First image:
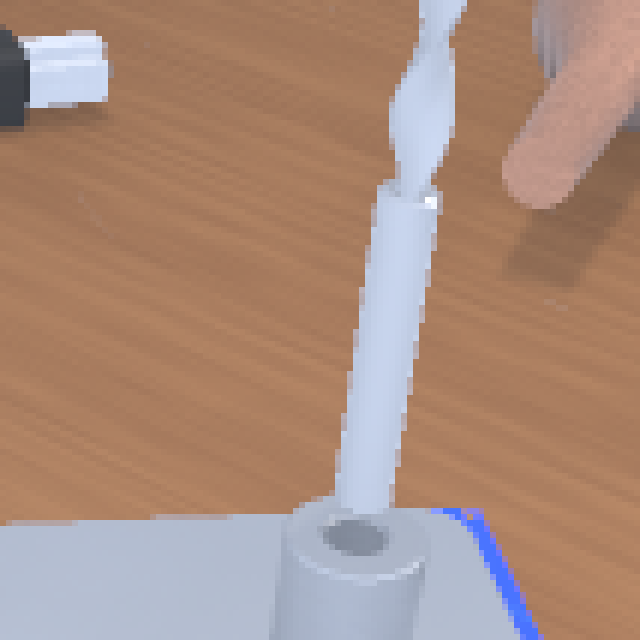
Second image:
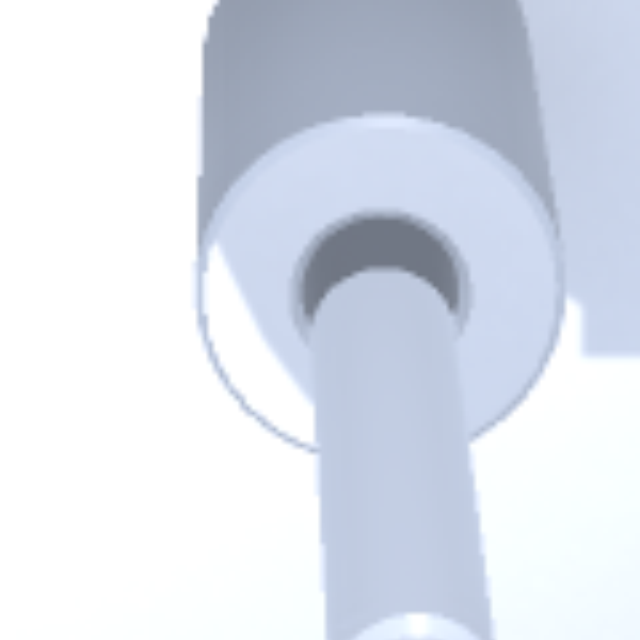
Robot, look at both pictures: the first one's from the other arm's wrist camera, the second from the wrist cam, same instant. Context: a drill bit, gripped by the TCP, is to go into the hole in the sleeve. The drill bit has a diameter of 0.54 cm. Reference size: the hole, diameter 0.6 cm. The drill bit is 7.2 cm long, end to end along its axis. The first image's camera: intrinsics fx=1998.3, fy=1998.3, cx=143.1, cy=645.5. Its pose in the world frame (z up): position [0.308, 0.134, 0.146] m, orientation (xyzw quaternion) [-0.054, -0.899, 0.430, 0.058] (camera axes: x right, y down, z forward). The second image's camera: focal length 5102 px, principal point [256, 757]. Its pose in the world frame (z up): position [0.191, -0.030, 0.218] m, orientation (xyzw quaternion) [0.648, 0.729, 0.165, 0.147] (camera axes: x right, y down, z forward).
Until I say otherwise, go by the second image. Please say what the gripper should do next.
It's lined up and straight, so guide it straight in.
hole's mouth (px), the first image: [356, 534]
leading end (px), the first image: [360, 502]
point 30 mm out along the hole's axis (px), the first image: [398, 254]
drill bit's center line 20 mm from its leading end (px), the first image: [389, 318]
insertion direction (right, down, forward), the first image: [-0.06, 0.78, 0.62]
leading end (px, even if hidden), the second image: [382, 332]
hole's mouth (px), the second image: [380, 296]
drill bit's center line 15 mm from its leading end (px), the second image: [396, 485]
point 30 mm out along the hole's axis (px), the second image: [400, 616]
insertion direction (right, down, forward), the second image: [0.00, -0.43, 0.90]
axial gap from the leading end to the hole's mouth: 3.8 mm
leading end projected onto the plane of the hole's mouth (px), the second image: [380, 296]
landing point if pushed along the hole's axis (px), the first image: [356, 534]
